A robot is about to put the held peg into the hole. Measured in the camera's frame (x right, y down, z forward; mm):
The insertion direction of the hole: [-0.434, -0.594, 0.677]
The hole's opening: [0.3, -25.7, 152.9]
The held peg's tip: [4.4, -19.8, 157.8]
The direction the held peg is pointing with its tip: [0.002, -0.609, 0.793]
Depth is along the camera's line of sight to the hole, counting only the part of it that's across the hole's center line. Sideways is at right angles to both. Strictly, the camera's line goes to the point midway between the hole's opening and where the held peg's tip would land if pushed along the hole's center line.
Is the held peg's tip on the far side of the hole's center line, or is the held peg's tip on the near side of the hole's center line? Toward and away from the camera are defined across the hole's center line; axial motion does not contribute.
Far side
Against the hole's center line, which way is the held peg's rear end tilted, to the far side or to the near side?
Near side
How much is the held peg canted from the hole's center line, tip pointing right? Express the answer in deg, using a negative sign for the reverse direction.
19
